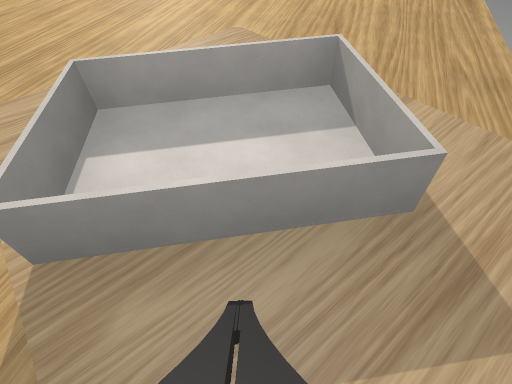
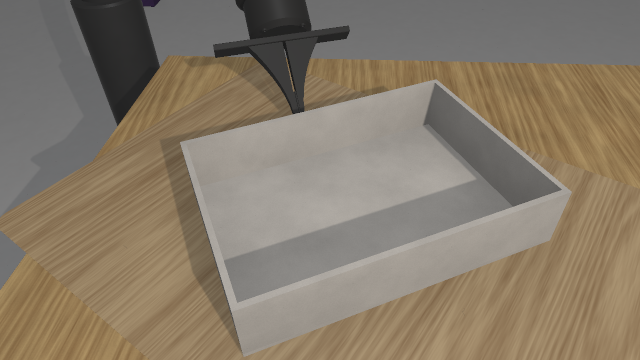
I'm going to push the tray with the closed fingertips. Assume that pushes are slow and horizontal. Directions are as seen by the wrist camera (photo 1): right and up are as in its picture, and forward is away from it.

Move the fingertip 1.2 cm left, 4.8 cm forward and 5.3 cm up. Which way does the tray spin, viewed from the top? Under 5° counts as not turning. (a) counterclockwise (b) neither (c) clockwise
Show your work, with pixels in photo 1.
The push goes from (240, 306) to (225, 185).
In photo 1, it goes mostly up.
The center of mass is at (220, 135).
The push's line passes through the center of mass.
Pushing up, through the center of mass, slides it with almost no turn.
Answer: b
